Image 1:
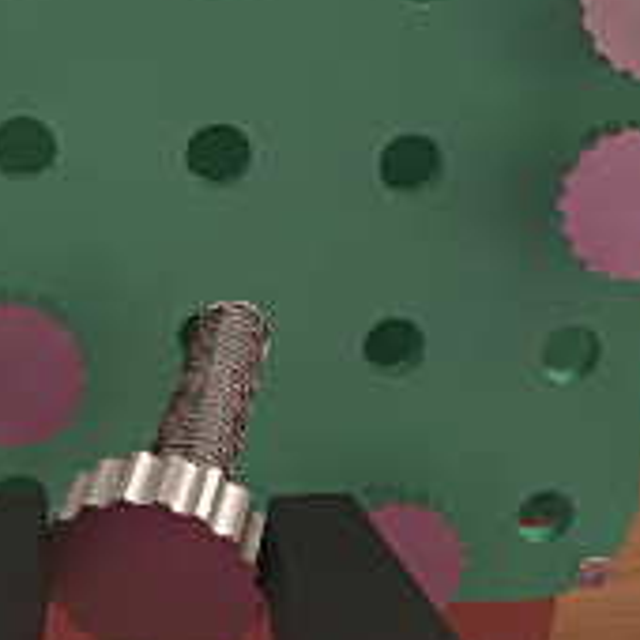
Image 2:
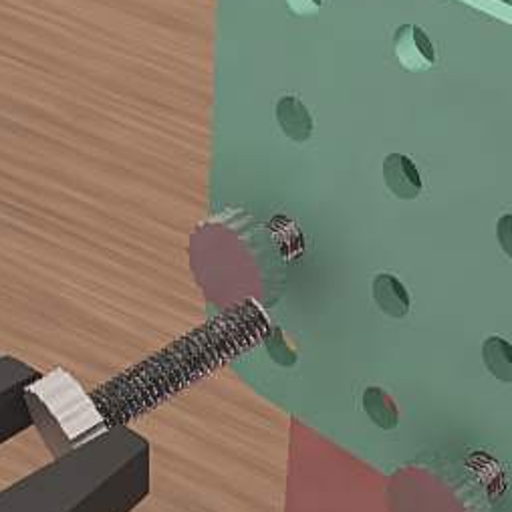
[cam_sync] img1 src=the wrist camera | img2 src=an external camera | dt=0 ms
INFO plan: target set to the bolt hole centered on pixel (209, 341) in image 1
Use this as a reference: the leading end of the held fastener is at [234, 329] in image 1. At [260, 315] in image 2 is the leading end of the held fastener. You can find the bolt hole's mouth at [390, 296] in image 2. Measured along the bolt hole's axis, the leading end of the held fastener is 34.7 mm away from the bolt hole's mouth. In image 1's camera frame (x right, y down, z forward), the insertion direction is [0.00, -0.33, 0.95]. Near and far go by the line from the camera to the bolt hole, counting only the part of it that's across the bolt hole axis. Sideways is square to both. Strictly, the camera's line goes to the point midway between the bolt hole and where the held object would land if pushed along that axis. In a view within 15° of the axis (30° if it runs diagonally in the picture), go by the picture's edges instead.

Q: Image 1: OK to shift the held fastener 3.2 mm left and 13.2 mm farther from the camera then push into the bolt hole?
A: Not yet. Swing the held fastener's tail end 15° right and 13° closer to the camera, pivoting on its tip. Then make that move, and slide it straight in.
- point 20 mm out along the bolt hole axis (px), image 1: [214, 396]
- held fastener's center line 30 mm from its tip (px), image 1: [173, 515]
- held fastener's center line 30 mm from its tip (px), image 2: [104, 411]
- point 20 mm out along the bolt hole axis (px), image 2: [313, 343]
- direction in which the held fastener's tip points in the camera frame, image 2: [0.80, -0.47, 0.36]
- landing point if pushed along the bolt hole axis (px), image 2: [400, 234]
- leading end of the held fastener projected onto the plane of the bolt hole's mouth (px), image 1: [220, 242]
